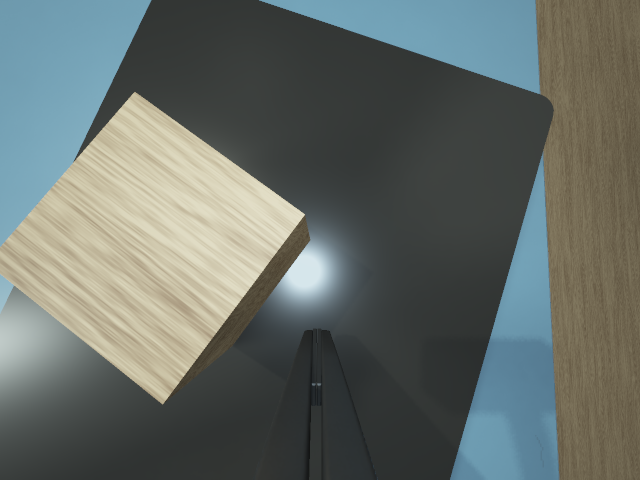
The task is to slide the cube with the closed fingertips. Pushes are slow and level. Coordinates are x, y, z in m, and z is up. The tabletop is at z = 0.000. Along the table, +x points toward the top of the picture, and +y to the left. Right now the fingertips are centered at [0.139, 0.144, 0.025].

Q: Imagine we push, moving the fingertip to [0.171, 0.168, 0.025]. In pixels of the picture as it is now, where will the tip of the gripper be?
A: [259, 257]

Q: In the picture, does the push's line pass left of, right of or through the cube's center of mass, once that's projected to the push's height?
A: Right of it

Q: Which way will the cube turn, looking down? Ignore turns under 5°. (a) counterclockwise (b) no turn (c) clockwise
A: a

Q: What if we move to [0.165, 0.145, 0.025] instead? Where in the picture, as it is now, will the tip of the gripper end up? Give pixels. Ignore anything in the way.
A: [314, 271]

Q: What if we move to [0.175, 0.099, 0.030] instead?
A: [432, 246]
